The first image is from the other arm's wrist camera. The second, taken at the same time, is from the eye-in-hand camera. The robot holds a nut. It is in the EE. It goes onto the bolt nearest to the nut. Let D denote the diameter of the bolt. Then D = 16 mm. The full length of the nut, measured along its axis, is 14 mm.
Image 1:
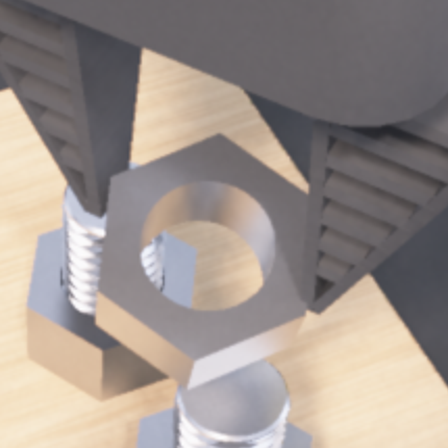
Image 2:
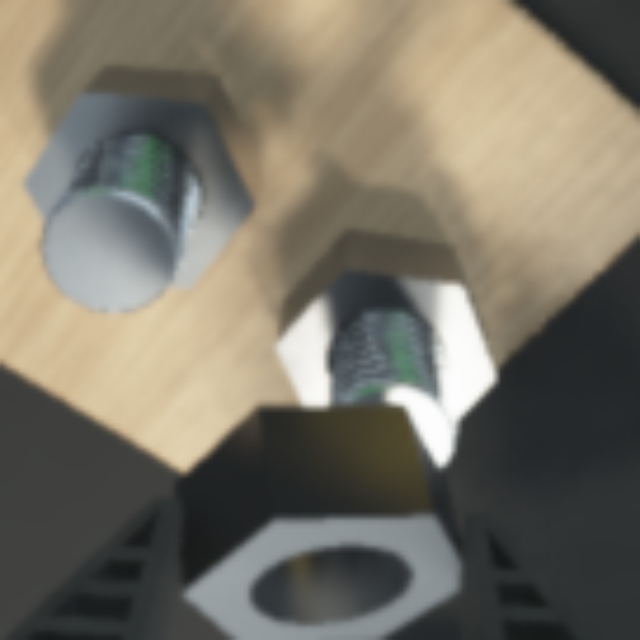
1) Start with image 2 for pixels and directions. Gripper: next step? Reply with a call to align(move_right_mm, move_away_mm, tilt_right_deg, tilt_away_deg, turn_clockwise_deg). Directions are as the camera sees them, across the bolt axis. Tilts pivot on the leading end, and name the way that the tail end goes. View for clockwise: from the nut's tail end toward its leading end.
align(8.5, 4.6, -10, -19, 0)
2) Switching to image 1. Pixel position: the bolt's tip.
[233, 393]
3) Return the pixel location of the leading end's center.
[198, 281]
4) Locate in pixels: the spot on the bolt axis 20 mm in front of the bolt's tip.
[247, 297]
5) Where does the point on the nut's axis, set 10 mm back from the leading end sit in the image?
[205, 255]
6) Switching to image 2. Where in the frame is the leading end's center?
[312, 476]
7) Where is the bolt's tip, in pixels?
[389, 440]
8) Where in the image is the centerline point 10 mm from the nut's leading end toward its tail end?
[326, 556]
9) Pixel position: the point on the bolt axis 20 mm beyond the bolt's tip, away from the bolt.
[392, 549]
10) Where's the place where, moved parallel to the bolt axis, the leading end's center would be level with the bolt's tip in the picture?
[317, 407]
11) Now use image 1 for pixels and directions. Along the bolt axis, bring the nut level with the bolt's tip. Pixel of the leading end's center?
[192, 346]
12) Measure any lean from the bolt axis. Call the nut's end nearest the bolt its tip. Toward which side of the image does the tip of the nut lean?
Left
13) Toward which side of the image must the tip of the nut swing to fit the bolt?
Right
